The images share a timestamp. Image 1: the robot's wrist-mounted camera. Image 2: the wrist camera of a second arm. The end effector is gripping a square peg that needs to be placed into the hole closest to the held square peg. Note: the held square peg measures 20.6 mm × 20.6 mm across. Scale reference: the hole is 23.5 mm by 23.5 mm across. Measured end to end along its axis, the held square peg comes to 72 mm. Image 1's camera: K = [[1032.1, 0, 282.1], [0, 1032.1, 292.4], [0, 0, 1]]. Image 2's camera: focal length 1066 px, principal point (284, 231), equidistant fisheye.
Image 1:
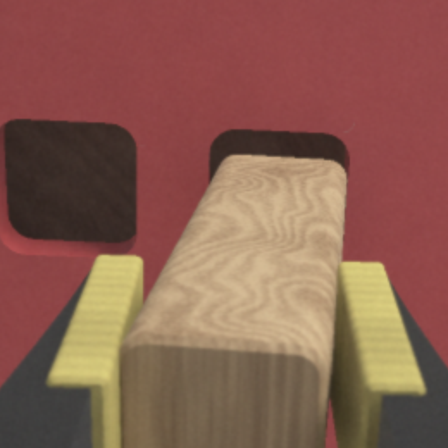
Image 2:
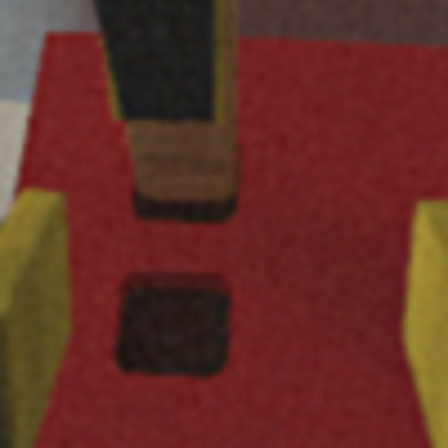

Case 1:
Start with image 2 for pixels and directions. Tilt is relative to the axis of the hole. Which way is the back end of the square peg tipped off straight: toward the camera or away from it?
The back end is tipped toward the camera.
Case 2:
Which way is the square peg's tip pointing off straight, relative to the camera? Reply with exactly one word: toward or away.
away
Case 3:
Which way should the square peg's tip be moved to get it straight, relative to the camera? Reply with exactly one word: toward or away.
toward
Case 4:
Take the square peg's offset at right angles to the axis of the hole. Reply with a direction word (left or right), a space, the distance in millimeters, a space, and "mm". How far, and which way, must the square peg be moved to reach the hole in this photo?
left 1.0 mm
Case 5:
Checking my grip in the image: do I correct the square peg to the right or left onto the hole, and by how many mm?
Left, 1.0 mm
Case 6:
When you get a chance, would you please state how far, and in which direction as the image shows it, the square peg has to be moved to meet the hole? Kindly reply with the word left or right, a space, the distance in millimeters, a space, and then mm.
left 1.0 mm
